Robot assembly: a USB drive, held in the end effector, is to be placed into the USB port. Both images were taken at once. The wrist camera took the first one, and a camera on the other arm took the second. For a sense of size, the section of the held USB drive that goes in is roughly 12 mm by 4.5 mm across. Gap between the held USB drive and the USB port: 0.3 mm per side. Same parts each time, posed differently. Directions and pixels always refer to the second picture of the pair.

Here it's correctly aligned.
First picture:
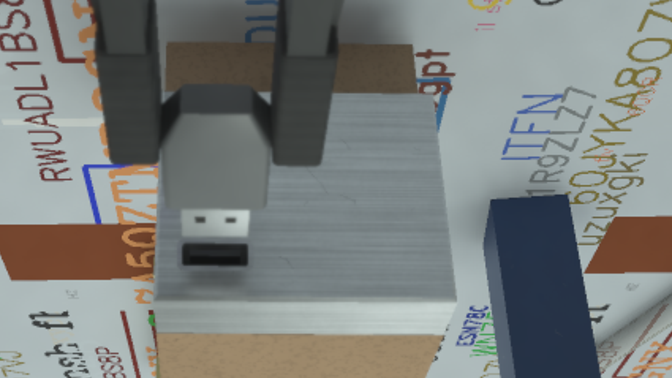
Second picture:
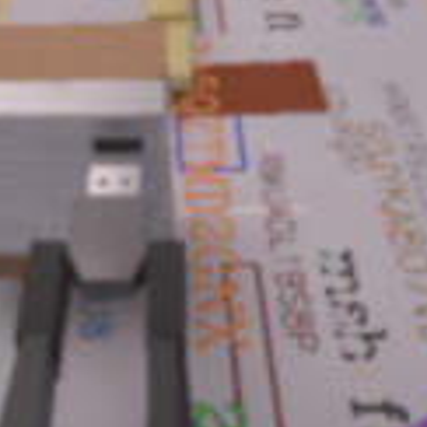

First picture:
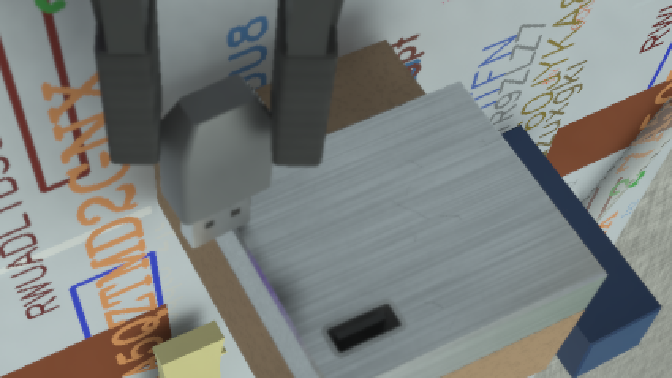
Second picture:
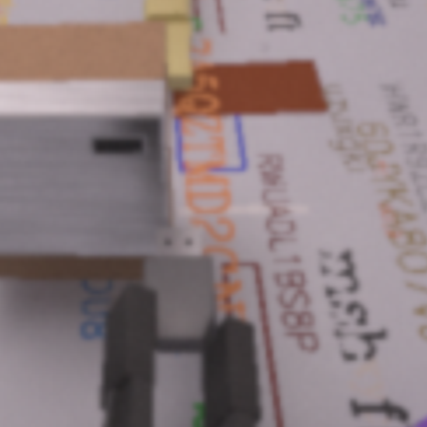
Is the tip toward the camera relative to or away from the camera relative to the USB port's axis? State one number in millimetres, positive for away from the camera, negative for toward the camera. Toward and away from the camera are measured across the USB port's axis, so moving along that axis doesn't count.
28
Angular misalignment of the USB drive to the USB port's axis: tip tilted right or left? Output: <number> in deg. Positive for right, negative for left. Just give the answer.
0
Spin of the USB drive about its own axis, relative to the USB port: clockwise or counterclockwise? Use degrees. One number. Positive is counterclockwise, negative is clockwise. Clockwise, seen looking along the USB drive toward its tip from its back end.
4

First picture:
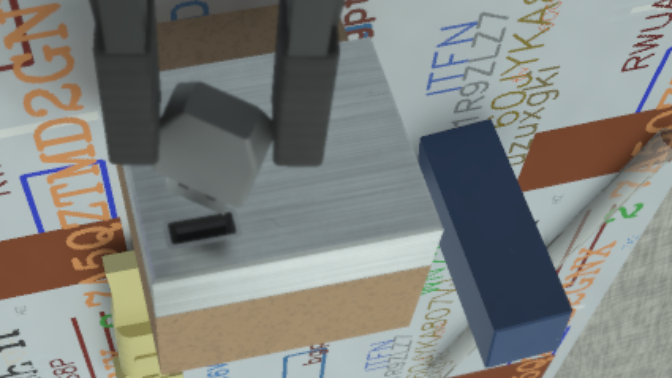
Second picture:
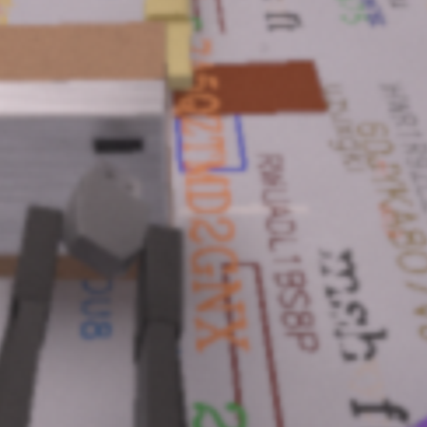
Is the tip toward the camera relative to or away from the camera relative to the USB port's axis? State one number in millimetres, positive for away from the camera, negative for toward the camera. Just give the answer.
2
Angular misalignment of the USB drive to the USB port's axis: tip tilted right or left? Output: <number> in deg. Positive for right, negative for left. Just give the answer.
5
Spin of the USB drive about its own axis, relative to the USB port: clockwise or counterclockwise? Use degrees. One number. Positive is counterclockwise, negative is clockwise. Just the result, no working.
-34

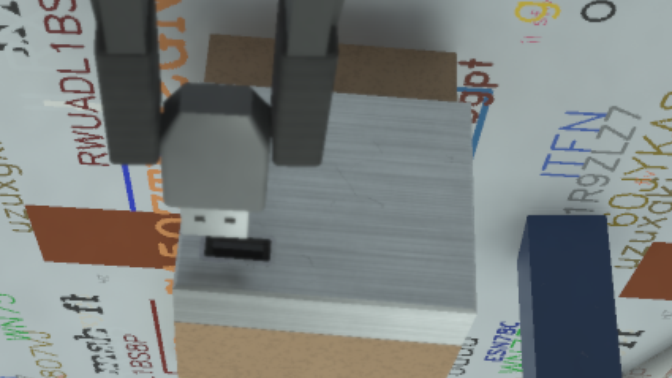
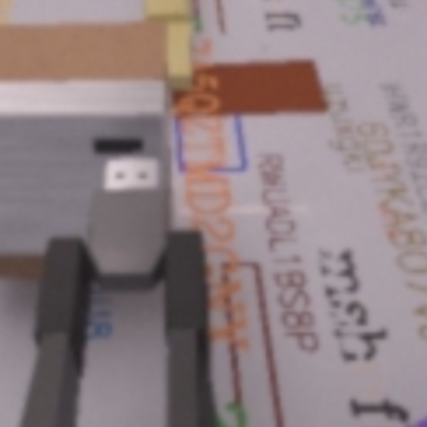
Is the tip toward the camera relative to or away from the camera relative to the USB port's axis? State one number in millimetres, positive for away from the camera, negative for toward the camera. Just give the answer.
-2
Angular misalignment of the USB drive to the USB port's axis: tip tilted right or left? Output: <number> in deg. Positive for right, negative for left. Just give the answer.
0
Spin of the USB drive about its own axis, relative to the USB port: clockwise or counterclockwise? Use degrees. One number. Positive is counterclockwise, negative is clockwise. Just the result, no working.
2
